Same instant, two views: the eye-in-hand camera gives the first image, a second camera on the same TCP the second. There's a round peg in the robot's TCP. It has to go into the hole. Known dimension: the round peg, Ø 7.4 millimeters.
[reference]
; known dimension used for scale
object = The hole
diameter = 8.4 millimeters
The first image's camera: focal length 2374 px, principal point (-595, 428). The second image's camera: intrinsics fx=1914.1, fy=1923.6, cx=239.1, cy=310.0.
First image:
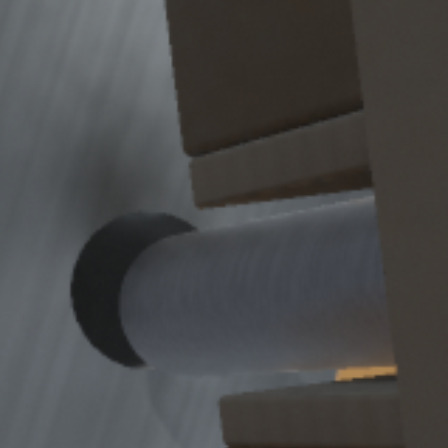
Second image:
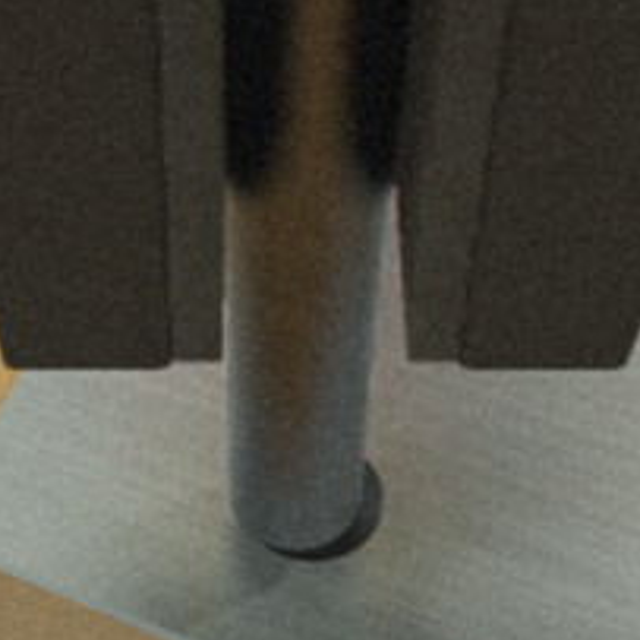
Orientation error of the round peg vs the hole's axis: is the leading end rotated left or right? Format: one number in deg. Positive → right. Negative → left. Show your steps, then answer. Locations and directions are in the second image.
Leading end at (294, 496)
30 mm back along its center line: (310, 152)
If it were straight, that would be at (309, 129)
The difference has a component of 2.2 px right
At about 23.02 px/mm, that's 2.2 / 23.02 = 0.1 mm
Its tail end leans asin(0.1 / 30) = 0° that way
So: 0

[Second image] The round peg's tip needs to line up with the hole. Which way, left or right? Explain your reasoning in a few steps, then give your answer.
Leading end at (294, 496), hole at (311, 497)
Gap along the axis ≈ 1.7 mm
Pushed straight in, it lands at (293, 512)
Its miss has a component of 17.5 px left
Scale that way ≈ 17.56 px/mm
Offset = 17.5 / 17.56 = 1.0 mm
So: right

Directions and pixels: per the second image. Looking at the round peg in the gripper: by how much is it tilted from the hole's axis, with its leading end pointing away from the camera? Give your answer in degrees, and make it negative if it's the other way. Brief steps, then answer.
If it were straight, the round peg would be seen about 32° from end-on
It's seen about 30° from end-on
Its tail end leans 32 - 30 = 2° towards the camera, so its leading end points away from the camera
So: +2

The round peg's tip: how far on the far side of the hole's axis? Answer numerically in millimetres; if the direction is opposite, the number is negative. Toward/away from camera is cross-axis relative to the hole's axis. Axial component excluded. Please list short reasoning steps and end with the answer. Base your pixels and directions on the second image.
The second image: leading end at (294, 496), hole at (311, 497)
The first image: leading end at (182, 306), hole at (148, 290)
Let g be the gap along the axis, d the offset away from the second image's camera, and s the offset to the right in the second image
s ≈ -1.0 mm
In the second image it looks 0.0 mm out along the axis: 0.53 g + 0.85 d + 0.01 s = 0.0
In the first image it looks 1.5 mm out along the axis: 0.37 g - 0.92 d + 0.08 s = 1.5
Solving: g = 1.7 mm, d = -1.0 mm
So: -1.0

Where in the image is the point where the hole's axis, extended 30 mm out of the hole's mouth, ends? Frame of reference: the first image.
(441, 247)

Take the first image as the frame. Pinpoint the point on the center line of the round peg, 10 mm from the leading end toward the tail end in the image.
(276, 294)

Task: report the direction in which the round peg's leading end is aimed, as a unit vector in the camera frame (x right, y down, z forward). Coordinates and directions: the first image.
[-0.12, 0.01, 0.99]

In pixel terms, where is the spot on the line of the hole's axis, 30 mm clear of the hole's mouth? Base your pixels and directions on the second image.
(331, 139)

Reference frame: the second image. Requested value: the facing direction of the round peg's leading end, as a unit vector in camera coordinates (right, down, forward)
[0.00, 0.57, 0.82]

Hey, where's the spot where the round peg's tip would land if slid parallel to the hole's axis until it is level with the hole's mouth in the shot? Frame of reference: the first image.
(169, 308)

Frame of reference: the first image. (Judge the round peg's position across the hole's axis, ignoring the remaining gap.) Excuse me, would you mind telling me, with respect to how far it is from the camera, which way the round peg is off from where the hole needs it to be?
Too far from the camera

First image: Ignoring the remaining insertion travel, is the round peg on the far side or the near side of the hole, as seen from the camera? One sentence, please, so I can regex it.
It is on the far side.

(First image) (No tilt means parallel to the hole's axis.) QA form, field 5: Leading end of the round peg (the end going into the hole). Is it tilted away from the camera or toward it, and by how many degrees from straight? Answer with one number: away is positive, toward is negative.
-3°

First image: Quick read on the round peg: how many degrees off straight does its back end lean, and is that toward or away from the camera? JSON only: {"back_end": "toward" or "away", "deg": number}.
{"back_end": "away", "deg": 3}
